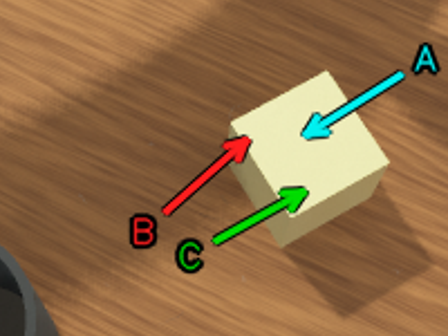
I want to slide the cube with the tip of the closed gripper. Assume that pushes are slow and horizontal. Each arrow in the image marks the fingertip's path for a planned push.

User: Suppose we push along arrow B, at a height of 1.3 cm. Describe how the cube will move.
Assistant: It slides, and turns clockwise by about 35° (seen from above).
